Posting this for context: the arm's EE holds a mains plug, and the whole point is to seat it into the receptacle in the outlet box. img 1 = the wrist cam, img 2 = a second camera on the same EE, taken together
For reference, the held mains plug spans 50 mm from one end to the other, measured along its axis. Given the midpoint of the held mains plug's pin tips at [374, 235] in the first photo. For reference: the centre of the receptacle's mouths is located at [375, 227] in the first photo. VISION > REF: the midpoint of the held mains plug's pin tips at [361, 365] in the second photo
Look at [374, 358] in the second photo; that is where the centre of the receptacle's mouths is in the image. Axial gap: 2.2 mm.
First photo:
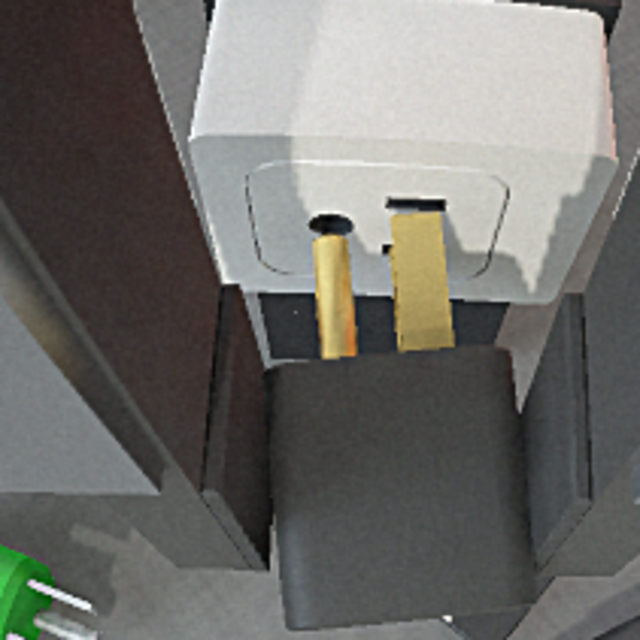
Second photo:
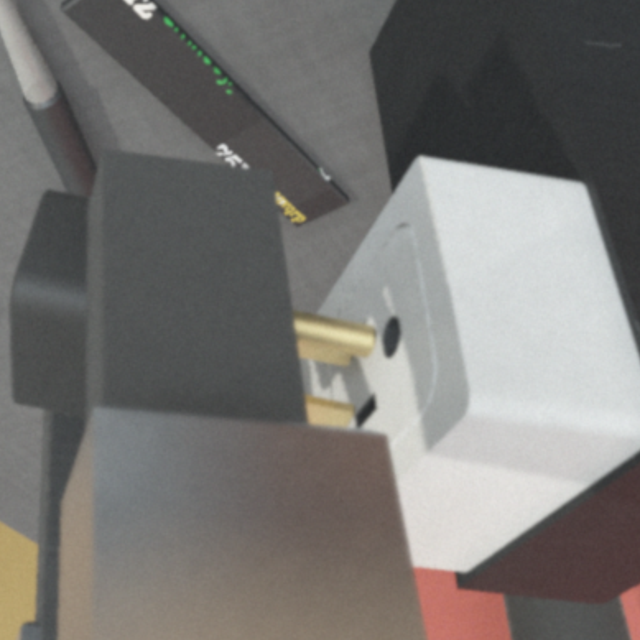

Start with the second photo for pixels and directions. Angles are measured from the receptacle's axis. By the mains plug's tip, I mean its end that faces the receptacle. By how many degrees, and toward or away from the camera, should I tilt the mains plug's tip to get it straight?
11 degrees, away from the camera.
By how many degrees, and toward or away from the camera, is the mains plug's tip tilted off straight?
11 degrees, toward the camera.
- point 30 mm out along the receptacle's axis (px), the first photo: [365, 436]
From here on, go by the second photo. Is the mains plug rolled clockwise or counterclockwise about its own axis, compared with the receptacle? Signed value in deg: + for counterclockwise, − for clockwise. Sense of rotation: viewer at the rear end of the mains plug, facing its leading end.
+2
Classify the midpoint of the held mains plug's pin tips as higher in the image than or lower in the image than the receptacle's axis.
lower
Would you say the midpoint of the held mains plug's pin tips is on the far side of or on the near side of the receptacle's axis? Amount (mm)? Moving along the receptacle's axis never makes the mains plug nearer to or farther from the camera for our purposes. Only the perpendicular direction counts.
near side, 1 mm
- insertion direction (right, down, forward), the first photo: [0.01, -0.98, 0.21]
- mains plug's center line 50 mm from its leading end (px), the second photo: [30, 299]
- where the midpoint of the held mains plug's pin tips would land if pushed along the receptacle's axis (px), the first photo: [375, 220]
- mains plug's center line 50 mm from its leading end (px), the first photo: [410, 614]
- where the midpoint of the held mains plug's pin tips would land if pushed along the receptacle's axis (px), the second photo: [376, 367]
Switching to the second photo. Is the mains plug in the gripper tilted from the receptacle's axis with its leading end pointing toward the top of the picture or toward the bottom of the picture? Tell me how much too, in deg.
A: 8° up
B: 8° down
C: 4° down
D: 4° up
C
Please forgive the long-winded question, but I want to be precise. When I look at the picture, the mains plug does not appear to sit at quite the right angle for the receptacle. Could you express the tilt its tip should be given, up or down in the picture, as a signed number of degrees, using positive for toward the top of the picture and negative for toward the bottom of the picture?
+4°
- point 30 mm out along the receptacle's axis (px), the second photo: [177, 331]
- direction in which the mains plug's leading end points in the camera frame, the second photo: [0.98, 0.20, -0.07]
